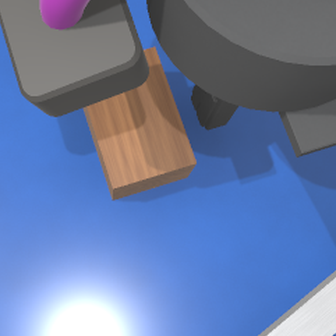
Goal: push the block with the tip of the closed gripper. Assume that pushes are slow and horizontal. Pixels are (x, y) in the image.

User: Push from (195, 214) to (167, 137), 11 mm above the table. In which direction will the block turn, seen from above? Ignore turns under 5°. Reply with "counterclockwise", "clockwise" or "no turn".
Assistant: counterclockwise
